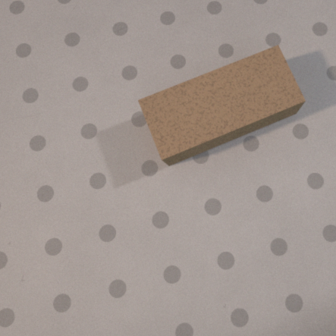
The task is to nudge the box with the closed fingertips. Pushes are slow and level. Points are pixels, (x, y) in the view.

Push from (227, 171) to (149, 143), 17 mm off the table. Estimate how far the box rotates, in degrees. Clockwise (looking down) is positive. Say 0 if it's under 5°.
22
